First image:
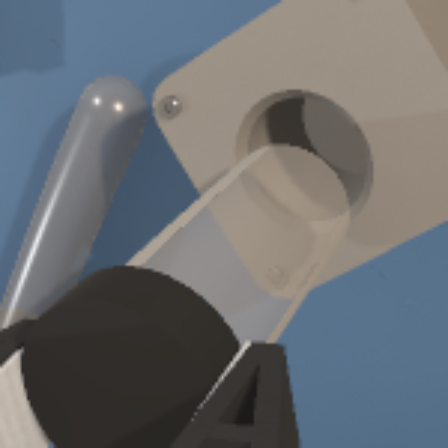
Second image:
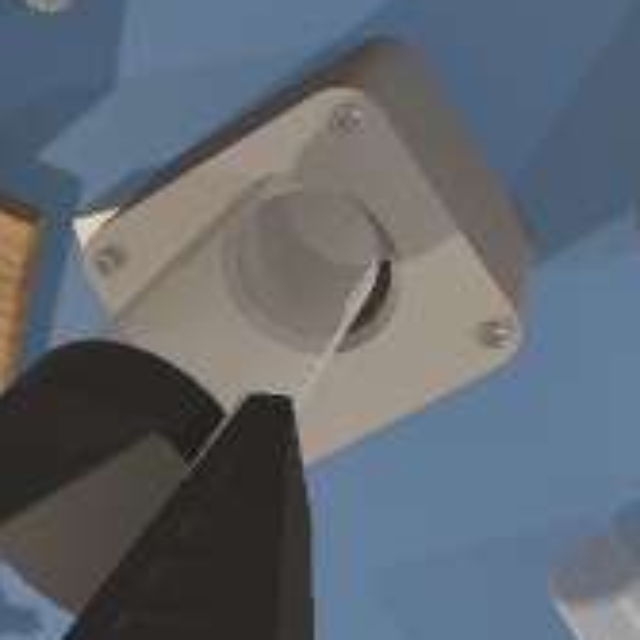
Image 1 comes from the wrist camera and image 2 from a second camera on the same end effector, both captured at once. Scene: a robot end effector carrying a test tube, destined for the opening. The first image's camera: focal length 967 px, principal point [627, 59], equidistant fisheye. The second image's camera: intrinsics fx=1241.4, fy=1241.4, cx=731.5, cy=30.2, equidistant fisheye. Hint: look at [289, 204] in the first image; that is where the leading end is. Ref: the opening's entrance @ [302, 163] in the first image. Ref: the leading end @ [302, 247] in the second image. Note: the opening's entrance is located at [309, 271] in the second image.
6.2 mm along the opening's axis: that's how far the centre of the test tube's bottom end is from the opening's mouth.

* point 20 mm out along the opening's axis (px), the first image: [262, 197]
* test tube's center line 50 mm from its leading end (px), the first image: [191, 318]
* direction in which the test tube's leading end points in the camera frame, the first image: [-0.01, -0.21, 0.98]
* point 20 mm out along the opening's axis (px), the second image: [278, 324]
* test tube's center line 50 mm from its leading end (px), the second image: [179, 401]
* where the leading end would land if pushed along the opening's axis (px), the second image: [311, 233]
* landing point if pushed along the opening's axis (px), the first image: [300, 194]
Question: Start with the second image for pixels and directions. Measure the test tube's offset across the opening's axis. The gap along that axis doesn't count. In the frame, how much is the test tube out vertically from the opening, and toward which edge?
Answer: 7 mm, toward the top edge
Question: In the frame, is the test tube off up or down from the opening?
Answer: up
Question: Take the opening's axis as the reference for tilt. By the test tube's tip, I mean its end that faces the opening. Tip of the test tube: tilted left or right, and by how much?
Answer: Right by 4°
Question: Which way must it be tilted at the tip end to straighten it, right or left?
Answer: left
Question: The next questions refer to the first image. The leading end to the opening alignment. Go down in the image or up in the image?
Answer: up
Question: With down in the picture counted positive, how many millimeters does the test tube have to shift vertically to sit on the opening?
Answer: -7 mm
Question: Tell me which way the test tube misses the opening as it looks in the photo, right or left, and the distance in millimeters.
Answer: Left, 1 millimeter
